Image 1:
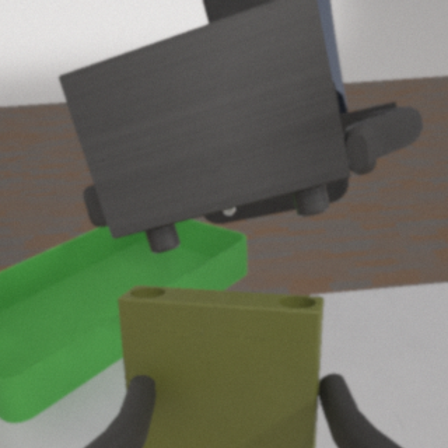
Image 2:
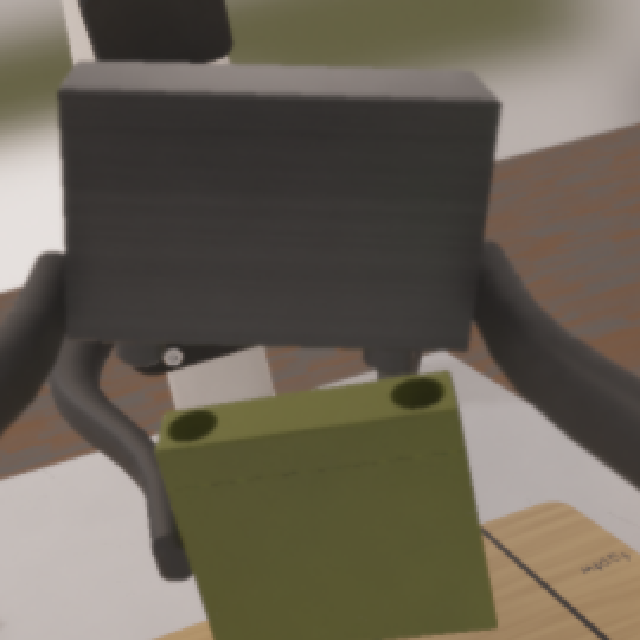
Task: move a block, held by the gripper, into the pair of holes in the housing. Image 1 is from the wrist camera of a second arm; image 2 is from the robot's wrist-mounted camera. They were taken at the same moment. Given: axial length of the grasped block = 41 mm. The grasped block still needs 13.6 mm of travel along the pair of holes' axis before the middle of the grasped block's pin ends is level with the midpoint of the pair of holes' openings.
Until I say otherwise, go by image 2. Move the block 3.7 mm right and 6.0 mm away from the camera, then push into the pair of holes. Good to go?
Not yet. Swing the block's tail end 15 degrees left and 2 degrees away from the camera, pivoting on its leading end. Roll it 4 degrees clockwise, as seen from its tail end. Then make that move, and slide it straight in.

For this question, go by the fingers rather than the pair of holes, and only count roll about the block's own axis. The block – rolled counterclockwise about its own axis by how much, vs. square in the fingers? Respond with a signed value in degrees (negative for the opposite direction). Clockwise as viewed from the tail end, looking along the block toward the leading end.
0
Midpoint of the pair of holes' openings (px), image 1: (220, 297)
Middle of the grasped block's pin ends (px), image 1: (237, 232)
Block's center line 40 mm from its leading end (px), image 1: (187, 41)
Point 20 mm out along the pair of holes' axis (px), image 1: (218, 207)
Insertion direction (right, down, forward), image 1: [0.01, 0.93, 0.37]
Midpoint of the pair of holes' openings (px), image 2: (302, 409)
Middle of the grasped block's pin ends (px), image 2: (263, 359)
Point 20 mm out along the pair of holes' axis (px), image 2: (274, 294)
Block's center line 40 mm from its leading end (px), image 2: (276, 84)
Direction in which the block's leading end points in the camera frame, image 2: [-0.02, 0.93, 0.37]
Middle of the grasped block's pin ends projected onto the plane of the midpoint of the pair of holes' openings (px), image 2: (284, 438)
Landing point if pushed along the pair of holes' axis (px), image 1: (238, 289)

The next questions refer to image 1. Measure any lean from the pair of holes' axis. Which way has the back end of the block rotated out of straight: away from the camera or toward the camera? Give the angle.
Away from the camera, 3°

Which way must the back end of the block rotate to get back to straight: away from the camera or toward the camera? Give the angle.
Toward the camera, 3°

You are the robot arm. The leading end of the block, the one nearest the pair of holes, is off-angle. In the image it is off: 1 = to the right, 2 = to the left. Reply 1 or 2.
1

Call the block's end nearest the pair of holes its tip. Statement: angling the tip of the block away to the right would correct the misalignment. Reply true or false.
false
